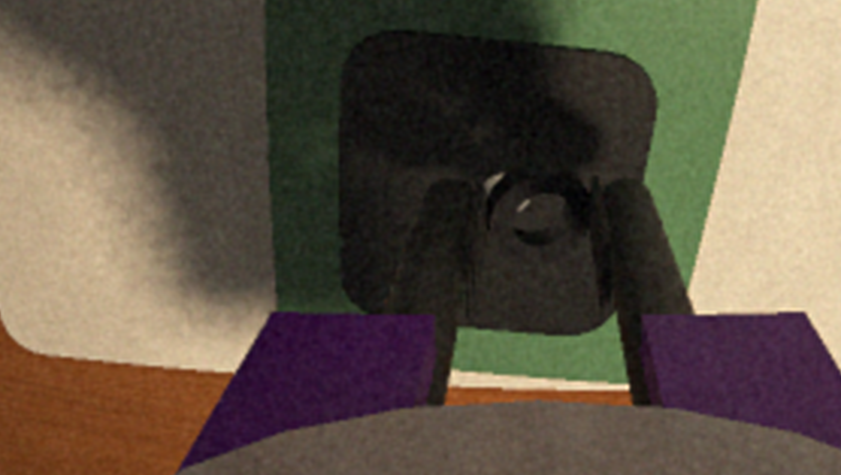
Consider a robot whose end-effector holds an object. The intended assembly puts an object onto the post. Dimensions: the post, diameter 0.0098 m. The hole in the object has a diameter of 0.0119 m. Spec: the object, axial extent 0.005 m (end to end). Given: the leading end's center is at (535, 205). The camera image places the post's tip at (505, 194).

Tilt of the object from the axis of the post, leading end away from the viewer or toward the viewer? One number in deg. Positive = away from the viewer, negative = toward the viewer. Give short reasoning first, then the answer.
Leading end at (535, 205)
10 mm back along its center line: (549, 233)
If it were straight, that would be at (534, 235)
The difference has a component of 0.7 px toward the viewer
At about 4.41 px/mm, that's 0.7 / 4.41 = 0.2 mm
Its back end leans asin(0.2 / 10) = 1° that way, so its leading end points away from the viewer
So: +1

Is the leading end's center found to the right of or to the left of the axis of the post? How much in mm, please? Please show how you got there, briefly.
Leading end at (535, 205), post at (505, 194)
Gap along the axis ≈ 8.0 mm
Pushed straight on, it lands at (535, 183)
Its miss has a component of 29.3 px to the right
Scale that way ≈ 4.94 px/mm
Offset = 29.3 / 4.94 = 5.9 mm
So: 5.9 mm right

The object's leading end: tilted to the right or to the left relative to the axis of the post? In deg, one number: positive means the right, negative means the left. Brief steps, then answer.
Leading end at (535, 205)
10 mm back along its center line: (549, 233)
If it were straight, that would be at (534, 235)
The difference has a component of 14.5 px to the right
At about 5.39 px/mm, that's 14.5 / 5.39 = 2.7 mm
Its back end leans asin(2.7 / 10) = 16° that way, so its leading end points to the left
So: -16

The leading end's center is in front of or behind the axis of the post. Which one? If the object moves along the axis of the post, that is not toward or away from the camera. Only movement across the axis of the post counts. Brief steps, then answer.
Leading end at (535, 205), post at (505, 194)
Gap along the axis ≈ 8.0 mm
Pushed straight on, it lands at (535, 183)
Its miss has a component of 11.5 px toward the viewer
Scale that way ≈ 4.18 px/mm
Offset = 11.5 / 4.18 = 2.8 mm
So: in front

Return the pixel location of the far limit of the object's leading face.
(533, 248)

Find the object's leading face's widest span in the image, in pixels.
105

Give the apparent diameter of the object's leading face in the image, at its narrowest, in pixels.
85

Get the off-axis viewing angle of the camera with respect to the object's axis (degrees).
36

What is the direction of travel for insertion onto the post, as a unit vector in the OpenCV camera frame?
[0.00, -0.51, 0.86]

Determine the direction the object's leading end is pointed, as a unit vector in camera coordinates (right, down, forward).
[-0.27, -0.48, 0.83]

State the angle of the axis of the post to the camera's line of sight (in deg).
33
